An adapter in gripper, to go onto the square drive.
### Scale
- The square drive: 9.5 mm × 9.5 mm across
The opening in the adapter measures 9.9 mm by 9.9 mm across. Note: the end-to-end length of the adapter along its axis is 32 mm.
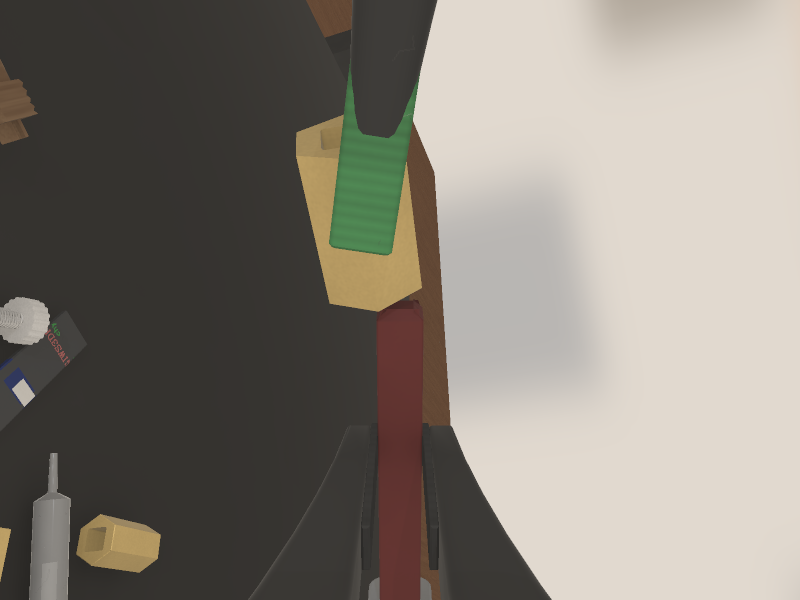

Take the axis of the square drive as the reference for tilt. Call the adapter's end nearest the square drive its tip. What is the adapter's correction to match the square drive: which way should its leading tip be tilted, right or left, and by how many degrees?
Left, 7 degrees

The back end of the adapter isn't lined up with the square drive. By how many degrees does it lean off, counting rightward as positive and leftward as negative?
-7°

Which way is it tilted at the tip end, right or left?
right

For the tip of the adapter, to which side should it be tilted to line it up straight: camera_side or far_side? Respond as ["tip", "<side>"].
["tip", "camera_side"]

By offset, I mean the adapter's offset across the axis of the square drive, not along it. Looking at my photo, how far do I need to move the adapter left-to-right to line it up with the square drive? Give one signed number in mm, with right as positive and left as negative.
+5 mm

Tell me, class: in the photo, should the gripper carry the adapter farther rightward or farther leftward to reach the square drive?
It should carry it farther rightward.

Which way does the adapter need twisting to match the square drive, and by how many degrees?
Clockwise, 6°

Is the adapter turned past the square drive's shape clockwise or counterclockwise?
counterclockwise

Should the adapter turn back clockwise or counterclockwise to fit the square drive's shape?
clockwise

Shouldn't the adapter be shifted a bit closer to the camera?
Yes
